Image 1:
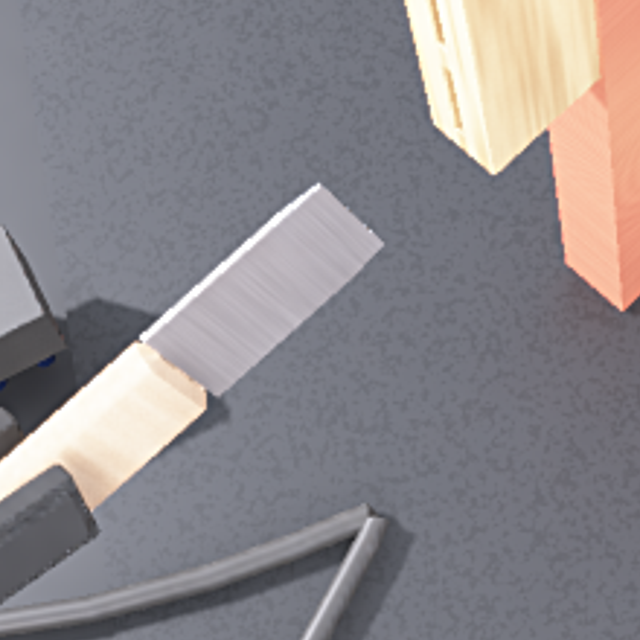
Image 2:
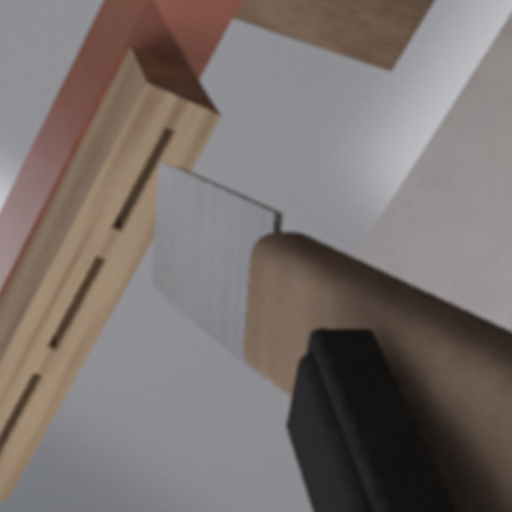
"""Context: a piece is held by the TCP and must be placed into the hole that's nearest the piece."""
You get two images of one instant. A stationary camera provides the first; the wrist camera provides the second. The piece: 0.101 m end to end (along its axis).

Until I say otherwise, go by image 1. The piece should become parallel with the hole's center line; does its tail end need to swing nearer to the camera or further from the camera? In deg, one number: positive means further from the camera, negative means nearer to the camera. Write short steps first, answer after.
If it were straight, the piece would be seen about 78° from end-on
It's seen about 95° from end-on
Its tail end leans 95 - 78 = 17° further from the camera, so its tip points nearer to the camera
Answer: -17
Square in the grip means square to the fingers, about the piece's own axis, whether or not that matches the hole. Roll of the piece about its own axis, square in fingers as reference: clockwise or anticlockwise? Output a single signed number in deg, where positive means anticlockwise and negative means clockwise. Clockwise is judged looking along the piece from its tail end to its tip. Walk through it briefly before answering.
Across its tip, its midline runs from (321, 184) to (383, 242)
Square in the fingers, that would run from (320, 183) to (384, 243)
So it's rolled about 2° clockwise
Answer: -2
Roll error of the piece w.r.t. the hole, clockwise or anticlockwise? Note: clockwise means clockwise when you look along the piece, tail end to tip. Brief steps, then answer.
Across its tip, its midline runs from (321, 184) to (383, 242)
Matched to the hole, that would run from (332, 198) to (372, 229)
So it's rolled about 21° anticlockwise
Answer: Anticlockwise
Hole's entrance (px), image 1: (452, 101)
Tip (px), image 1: (352, 214)
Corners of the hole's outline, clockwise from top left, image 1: (441, 65), (450, 72), (463, 135), (455, 128)
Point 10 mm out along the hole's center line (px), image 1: (411, 138)
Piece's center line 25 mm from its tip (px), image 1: (242, 312)
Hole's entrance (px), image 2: (143, 179)
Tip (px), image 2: (156, 223)
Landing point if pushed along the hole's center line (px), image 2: (137, 165)
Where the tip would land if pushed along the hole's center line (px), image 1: (462, 114)
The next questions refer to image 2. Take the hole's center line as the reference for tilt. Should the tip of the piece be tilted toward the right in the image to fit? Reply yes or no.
yes
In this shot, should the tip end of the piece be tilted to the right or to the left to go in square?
It should be tilted to the right.
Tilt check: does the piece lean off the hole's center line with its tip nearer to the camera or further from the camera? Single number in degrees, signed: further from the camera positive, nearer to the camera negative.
6
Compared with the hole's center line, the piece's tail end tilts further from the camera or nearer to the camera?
Nearer
